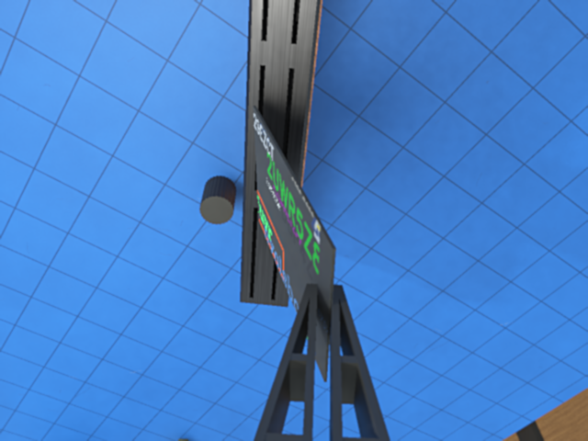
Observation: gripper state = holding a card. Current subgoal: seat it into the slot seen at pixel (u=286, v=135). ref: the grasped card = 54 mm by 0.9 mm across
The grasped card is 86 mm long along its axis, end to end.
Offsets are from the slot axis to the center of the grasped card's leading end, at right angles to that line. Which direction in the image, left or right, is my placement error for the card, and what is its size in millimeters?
Left, 8.8 mm

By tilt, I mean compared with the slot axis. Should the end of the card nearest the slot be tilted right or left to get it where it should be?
right

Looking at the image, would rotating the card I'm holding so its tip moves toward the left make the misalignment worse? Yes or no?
Yes

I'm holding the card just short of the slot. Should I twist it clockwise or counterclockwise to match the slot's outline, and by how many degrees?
Clockwise, 5 degrees.

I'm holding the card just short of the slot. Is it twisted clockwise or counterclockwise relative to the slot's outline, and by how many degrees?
Counterclockwise, 5 degrees.

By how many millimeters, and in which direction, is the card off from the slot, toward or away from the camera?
12.8 mm away from the camera

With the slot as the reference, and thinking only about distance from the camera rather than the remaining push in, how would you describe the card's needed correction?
Closer to the camera

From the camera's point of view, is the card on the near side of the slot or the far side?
The far side.
